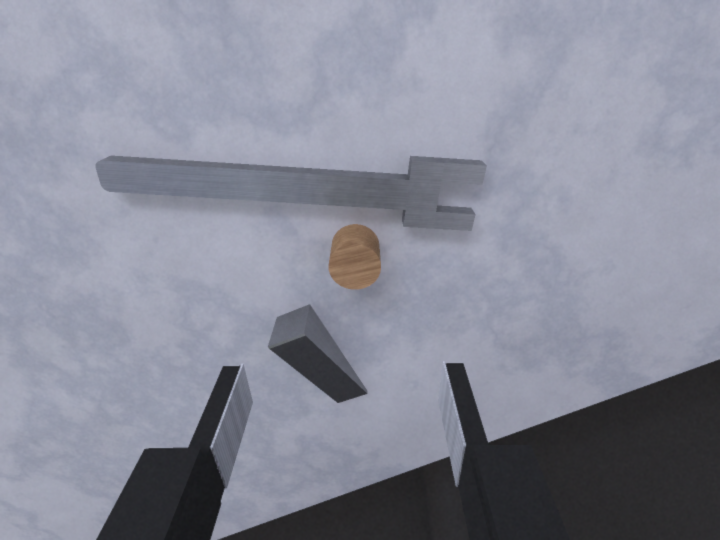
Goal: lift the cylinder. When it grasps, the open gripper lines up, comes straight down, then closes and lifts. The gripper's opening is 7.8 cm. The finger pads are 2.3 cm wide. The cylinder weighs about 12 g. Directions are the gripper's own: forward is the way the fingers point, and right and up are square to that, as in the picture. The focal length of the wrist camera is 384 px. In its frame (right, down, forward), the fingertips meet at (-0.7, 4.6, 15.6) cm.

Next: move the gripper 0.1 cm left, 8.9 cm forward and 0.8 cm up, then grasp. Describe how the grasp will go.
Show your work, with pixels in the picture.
Open fingertips: (283, 259) and (414, 257)
Their height above the table: 2.2 cm
Way in: clear.
The fingers overlap it by 0.6 cm from their tips.
Width at the pads: 3.0 cm
Once gripped, the pads press on it head-on.
Weight: about 12 g
Center of mass: (355, 256), 0.3 cm horizontally from the middle of where it's gripped
The pads can hold that.
Answer: It's held firmly, and lifts cleanly.

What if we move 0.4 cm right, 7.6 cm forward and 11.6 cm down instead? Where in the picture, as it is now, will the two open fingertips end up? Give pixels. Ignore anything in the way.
(308, 414) and (414, 413)

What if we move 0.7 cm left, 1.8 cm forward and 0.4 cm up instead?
(242, 345) and (419, 343)

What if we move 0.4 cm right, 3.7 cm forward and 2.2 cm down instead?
(282, 358) and (432, 356)

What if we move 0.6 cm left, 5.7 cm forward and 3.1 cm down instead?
(272, 346) and (408, 344)
